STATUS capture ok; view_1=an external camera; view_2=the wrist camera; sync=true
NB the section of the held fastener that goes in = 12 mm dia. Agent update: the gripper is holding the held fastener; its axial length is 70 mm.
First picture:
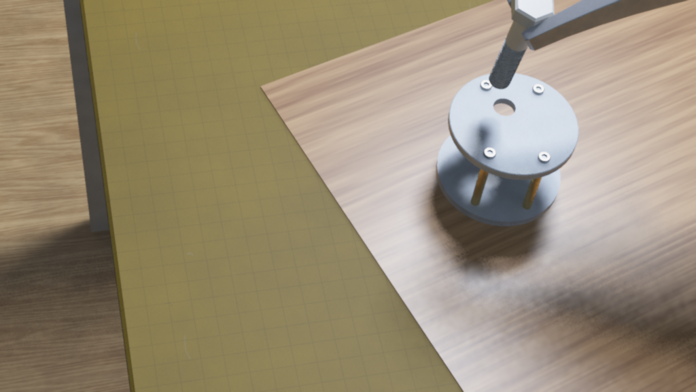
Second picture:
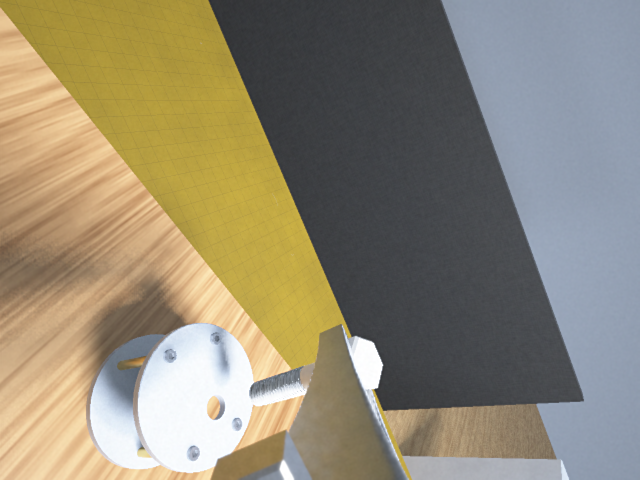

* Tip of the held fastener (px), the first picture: (499, 80)
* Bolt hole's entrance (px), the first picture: (504, 107)
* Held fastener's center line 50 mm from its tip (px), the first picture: (524, 25)
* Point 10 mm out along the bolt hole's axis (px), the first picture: (508, 95)
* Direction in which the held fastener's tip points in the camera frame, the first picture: [-0.14, 0.45, 0.88]
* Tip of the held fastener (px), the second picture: (257, 393)
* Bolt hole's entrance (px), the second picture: (216, 407)
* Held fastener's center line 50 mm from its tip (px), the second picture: (332, 371)
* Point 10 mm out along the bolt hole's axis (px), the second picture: (229, 406)
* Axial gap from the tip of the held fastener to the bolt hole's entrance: 23.7 mm
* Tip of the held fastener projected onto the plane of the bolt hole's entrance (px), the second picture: (225, 396)
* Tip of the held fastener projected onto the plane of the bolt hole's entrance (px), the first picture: (490, 109)

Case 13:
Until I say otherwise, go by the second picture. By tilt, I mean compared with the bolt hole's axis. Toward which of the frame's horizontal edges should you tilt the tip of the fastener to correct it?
Toward the top edge

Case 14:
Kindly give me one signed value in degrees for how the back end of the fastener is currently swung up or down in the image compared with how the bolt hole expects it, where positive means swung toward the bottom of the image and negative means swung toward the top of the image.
-7.0°

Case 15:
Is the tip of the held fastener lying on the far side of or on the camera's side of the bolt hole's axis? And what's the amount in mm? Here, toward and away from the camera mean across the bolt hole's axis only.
Far side, 6.2 mm

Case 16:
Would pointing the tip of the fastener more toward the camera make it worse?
No

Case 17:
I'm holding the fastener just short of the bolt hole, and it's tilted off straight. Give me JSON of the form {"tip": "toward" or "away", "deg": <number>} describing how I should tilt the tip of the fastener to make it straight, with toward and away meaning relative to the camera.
{"tip": "toward", "deg": 5.5}

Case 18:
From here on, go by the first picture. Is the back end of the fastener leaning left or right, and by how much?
Right, 4.9°

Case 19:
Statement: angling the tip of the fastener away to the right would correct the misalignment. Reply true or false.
true
